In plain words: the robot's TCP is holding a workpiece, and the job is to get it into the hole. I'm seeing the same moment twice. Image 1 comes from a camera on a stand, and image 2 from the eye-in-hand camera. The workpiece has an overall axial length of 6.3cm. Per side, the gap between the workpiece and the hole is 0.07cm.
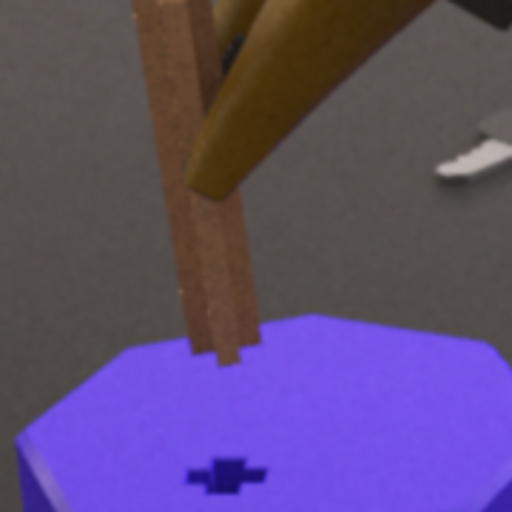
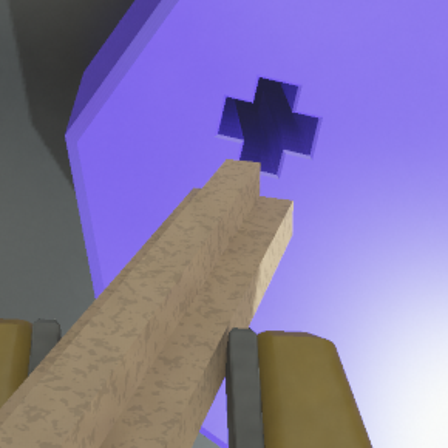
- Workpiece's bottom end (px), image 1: (225, 345)
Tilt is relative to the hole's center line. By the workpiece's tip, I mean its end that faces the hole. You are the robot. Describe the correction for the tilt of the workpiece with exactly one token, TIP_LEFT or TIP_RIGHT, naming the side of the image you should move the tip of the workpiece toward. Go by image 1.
TIP_LEFT
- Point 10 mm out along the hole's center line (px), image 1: (219, 413)
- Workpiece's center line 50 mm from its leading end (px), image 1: (181, 60)
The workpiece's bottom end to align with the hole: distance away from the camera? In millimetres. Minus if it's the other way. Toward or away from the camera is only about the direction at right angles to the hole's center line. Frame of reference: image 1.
4.6
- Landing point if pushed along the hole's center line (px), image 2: (229, 136)
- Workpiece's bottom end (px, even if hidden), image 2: (243, 209)
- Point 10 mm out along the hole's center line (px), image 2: (277, 154)
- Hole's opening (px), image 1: (224, 475)
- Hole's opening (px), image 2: (268, 126)
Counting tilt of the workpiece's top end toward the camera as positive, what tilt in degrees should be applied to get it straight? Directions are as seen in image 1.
-16°
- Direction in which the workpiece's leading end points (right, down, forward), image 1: [0.02, 0.75, 0.66]
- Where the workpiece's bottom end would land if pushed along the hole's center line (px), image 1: (237, 488)
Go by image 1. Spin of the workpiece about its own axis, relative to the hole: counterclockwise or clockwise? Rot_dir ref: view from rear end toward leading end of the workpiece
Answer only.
Counterclockwise
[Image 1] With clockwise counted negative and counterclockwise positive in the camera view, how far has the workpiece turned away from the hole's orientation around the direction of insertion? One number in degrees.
+12°
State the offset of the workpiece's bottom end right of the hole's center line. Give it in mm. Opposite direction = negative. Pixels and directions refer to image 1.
1.7
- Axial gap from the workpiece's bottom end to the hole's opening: 22.7 mm
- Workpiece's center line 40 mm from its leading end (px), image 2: (121, 393)
